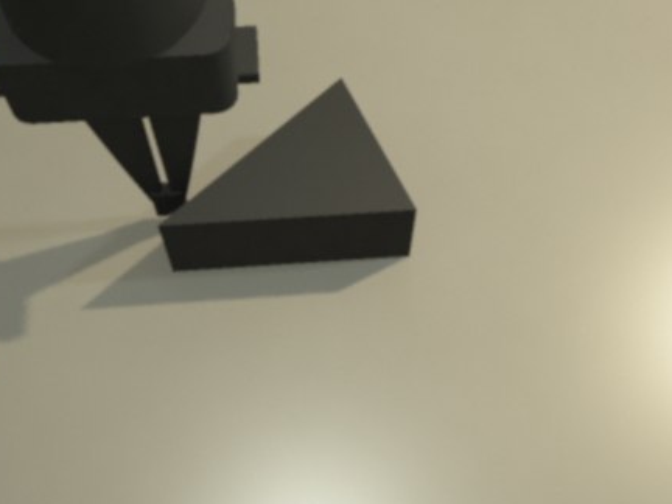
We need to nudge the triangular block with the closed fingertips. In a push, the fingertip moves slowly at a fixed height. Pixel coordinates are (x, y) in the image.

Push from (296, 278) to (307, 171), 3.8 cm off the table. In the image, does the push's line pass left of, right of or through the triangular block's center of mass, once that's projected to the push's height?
Through it

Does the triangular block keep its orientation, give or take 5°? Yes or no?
Yes
